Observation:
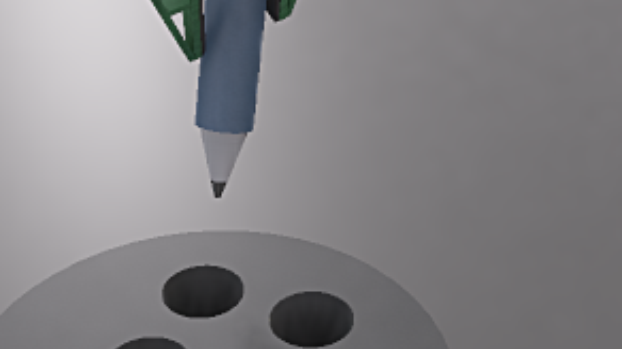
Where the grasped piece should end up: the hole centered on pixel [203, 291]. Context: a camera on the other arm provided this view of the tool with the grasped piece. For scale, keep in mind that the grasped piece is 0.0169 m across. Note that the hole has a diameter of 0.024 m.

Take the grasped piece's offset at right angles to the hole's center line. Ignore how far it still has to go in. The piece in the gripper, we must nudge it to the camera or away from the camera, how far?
To the camera, 21 mm.
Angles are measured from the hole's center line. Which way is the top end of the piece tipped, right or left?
It's tipped right.
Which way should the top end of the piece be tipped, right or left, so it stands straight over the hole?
It should be tipped left.
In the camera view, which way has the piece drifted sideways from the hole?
To the right
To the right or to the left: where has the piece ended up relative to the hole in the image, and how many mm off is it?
To the right, 7 mm
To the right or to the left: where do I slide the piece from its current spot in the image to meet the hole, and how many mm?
To the left, 7 mm
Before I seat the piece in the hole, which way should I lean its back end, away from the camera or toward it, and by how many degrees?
Toward the camera, by 18 degrees.
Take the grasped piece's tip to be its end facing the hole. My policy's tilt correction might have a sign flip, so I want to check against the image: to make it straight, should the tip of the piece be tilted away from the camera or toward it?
The tip should be tilted away from the camera.
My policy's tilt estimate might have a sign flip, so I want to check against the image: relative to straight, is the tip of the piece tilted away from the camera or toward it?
The tip is tilted toward the camera.
